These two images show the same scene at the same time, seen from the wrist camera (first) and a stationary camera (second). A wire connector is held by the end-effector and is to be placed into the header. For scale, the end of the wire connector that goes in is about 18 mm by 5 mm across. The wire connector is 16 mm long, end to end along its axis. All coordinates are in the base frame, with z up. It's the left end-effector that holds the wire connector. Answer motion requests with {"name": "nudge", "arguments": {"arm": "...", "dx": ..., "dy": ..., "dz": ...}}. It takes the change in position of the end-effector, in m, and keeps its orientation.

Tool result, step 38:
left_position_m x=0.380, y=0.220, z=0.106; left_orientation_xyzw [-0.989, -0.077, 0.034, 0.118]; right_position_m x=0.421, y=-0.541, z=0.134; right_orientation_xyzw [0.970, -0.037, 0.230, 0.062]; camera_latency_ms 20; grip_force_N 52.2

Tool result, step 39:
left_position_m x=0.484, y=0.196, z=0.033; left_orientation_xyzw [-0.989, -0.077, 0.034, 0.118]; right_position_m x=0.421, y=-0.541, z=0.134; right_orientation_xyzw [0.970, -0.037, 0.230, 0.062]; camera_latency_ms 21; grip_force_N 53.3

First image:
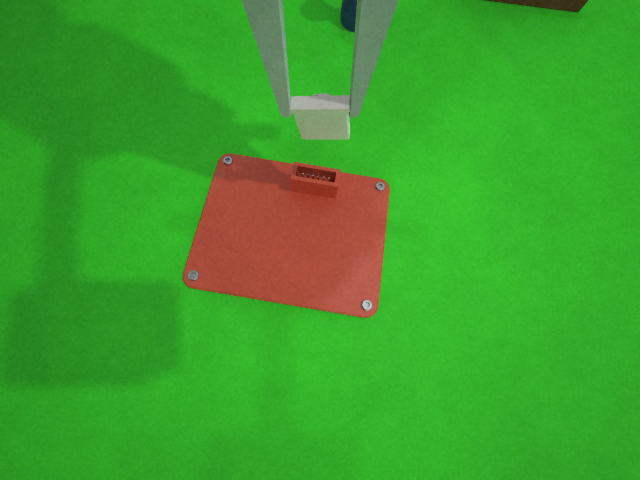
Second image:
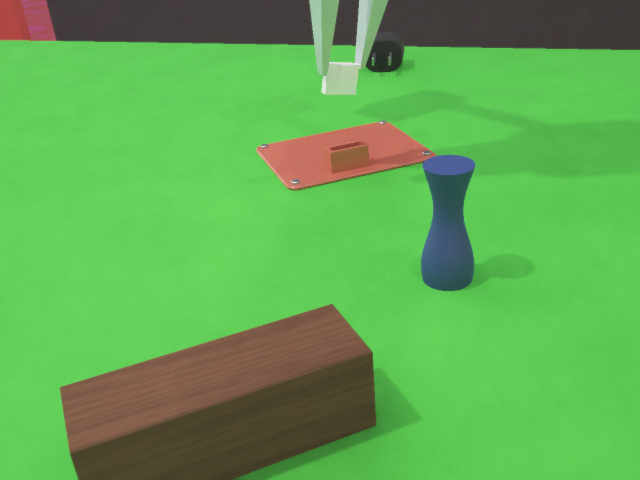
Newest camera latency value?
21 ms

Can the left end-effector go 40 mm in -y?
{"name": "nudge", "arguments": {"arm": "left", "dx": 0.000, "dy": -0.040, "dz": 0.000}}

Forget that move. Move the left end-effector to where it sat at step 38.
{"name": "nudge", "arguments": {"arm": "left", "dx": -0.104, "dy": 0.024, "dz": 0.073}}
